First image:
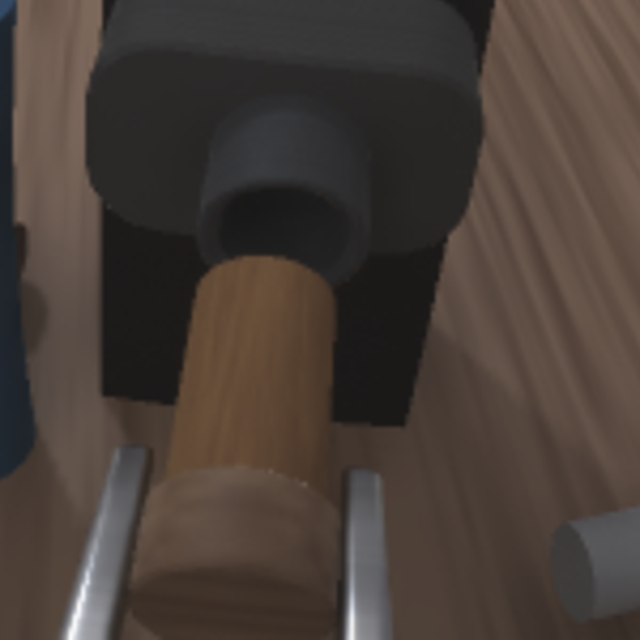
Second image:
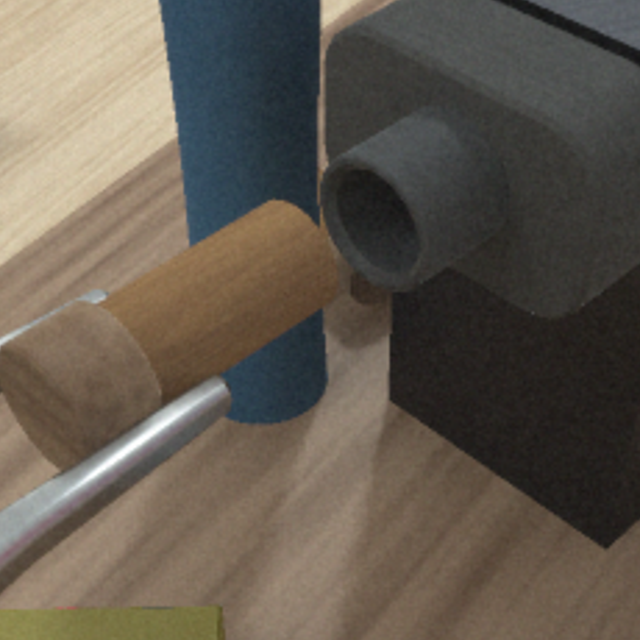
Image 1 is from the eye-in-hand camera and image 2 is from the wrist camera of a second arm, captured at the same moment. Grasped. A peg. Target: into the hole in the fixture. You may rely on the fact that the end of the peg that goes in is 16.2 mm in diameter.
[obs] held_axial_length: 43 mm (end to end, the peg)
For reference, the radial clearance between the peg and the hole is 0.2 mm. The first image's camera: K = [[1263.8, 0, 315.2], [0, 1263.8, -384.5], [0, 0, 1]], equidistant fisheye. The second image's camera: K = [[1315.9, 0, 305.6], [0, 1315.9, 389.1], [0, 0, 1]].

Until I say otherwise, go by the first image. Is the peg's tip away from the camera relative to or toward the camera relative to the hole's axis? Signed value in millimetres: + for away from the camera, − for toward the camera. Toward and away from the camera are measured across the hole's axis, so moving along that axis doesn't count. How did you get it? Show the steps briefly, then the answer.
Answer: The first image: leading end at (265, 304), hole at (281, 242)
The second image: leading end at (296, 253), hole at (370, 226)
Let g be the gap along the axis, d the offset away from the first image's camera, and s the offset to the right in the first image
s ≈ -1.2 mm
In the first image it looks 7.7 mm out along the axis: 0.69 g + 0.73 d = 7.7
In the second image it looks -2.3 mm across the axis (down is positive): 0.66 d + 0.75 s = -2.3
Solving: g = 13.4 mm, d = -2.1 mm
Answer: -2.1
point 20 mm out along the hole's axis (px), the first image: (270, 357)
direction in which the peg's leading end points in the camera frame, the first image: [0.04, -0.26, 0.97]
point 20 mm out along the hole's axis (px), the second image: (268, 291)
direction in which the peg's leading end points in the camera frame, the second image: [0.72, -0.50, 0.48]
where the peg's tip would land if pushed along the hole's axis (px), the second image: (364, 210)
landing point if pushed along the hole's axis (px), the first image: (273, 229)
